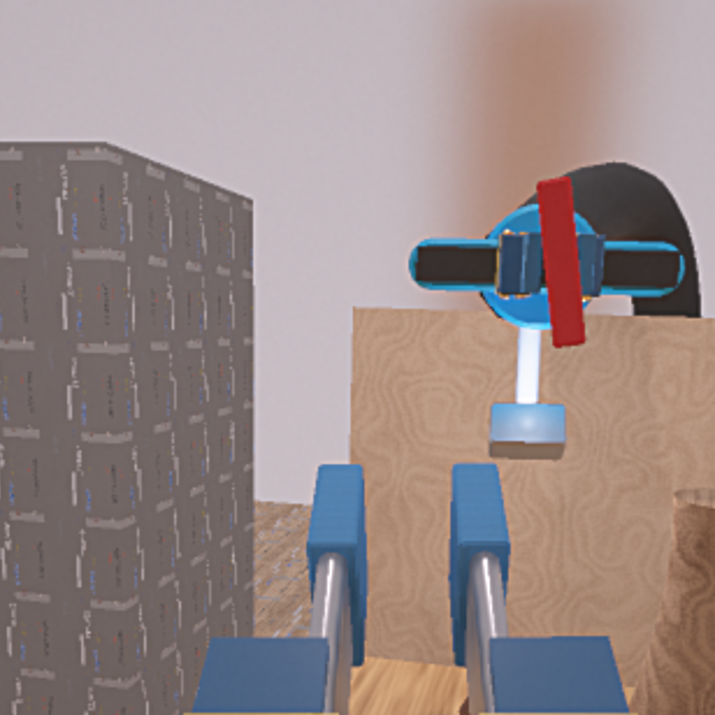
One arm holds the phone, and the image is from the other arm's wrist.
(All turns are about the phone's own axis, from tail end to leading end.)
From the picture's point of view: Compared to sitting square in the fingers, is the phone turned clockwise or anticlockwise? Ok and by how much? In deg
Anticlockwise, 10°

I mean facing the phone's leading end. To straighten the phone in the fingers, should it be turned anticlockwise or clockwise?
Clockwise

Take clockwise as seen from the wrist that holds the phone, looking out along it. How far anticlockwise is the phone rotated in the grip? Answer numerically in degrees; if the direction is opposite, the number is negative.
-10
